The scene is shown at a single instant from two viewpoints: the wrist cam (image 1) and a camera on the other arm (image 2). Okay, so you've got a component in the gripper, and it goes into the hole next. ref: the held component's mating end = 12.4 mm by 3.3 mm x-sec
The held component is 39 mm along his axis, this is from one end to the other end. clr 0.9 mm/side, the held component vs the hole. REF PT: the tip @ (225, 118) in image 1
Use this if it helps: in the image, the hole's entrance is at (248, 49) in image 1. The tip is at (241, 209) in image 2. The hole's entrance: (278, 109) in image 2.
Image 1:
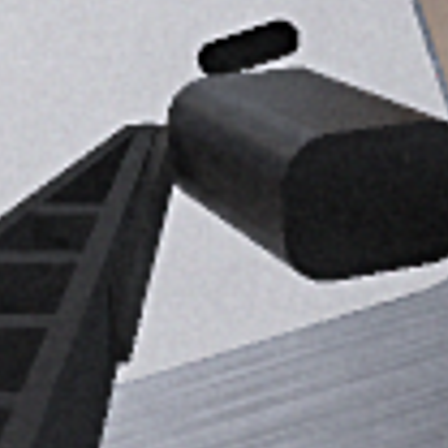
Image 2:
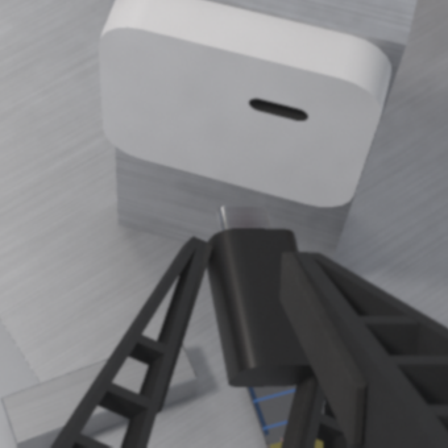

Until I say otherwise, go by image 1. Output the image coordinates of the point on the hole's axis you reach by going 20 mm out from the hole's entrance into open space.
(242, 95)
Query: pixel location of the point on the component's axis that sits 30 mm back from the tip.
(338, 177)
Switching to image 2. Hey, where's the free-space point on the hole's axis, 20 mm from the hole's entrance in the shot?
(257, 179)
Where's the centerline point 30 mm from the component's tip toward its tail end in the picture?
(268, 334)
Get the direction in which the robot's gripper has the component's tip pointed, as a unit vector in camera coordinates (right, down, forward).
[-0.11, -0.85, 0.51]
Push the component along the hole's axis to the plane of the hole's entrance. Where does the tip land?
(272, 106)
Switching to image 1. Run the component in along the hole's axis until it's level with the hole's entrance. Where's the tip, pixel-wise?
(236, 48)
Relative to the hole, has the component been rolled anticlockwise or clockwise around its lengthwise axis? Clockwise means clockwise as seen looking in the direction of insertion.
Clockwise
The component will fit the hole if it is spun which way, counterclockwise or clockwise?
counterclockwise
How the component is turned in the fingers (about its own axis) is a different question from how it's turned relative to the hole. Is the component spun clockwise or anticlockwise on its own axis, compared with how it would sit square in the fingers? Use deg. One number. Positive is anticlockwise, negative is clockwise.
2
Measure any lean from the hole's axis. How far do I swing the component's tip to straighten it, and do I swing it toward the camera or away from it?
11°, toward the camera
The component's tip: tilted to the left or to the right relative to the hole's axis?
Left
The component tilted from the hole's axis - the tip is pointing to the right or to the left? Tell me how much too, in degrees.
Left, 23 degrees
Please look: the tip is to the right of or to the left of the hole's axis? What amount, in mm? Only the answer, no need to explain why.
Left, 2 mm
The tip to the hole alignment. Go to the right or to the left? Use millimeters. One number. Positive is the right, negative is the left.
2
